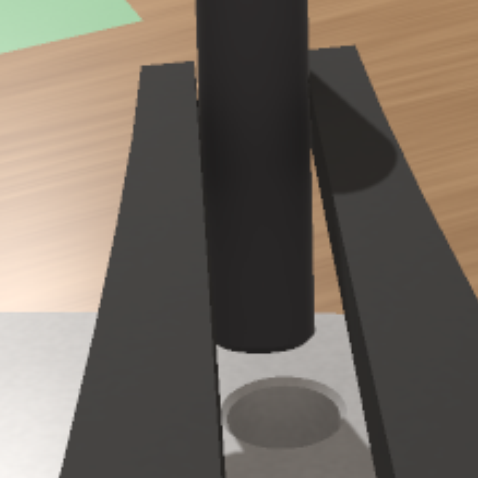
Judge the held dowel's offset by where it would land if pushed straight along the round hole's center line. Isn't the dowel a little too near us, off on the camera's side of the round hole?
No

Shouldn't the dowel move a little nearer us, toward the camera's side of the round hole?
Yes

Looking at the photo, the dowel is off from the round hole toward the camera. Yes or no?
No

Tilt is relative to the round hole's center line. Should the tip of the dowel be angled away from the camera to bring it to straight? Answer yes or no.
yes

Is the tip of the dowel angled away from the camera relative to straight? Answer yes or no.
no

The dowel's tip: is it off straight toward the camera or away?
Toward, by 14.5°.

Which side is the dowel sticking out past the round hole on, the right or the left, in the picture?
left

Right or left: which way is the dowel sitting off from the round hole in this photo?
left

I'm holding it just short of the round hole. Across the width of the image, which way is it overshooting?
To the left.
